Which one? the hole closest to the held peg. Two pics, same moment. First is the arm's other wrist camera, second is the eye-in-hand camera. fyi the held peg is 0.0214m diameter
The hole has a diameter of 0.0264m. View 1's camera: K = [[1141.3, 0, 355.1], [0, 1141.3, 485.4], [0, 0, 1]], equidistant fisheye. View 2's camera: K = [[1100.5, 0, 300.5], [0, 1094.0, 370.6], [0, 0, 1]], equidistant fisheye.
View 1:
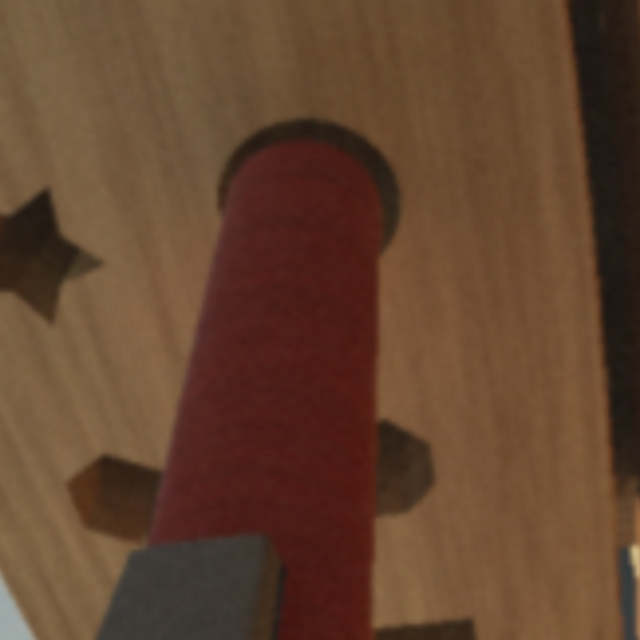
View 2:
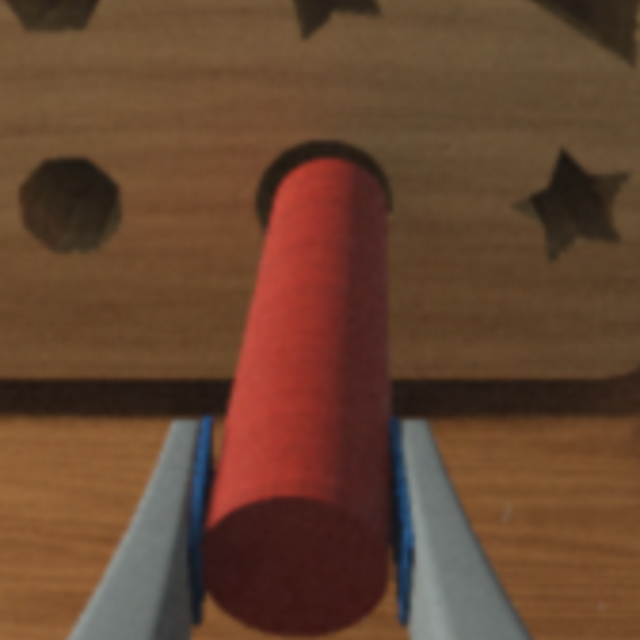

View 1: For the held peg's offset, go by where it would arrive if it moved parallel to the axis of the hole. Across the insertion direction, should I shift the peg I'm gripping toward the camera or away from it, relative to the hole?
I should shift it away from the camera.

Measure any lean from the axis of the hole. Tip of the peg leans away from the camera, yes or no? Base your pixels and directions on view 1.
No

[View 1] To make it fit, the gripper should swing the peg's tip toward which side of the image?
Right

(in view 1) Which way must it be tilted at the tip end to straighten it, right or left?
right

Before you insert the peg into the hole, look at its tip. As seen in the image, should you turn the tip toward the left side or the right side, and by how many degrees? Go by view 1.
The right side, 2 degrees
